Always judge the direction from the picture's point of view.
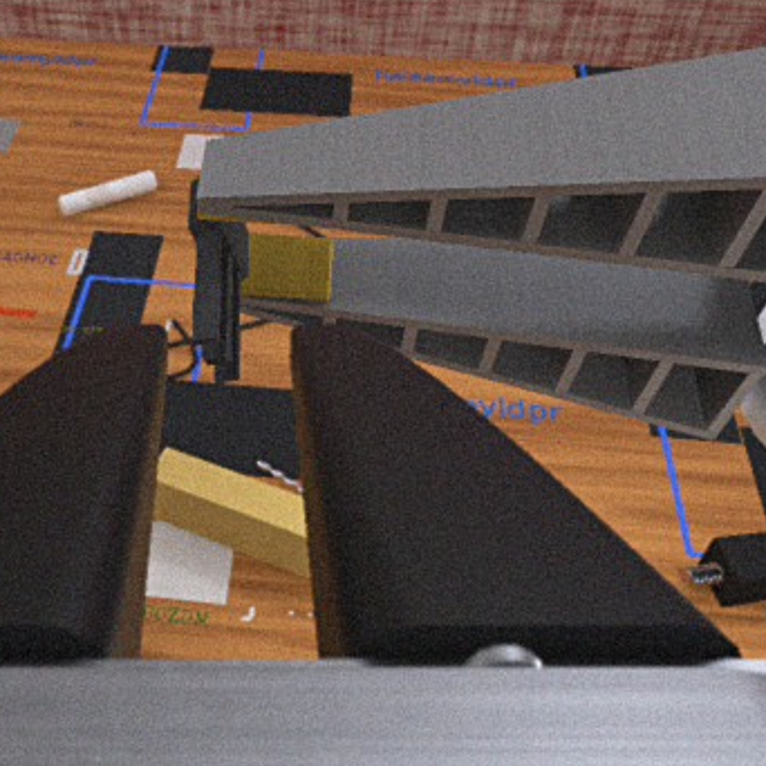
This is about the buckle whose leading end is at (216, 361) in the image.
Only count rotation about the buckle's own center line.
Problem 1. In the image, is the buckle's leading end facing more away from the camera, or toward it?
Toward

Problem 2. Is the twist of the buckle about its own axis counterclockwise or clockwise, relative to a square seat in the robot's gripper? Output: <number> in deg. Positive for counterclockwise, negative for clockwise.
+15
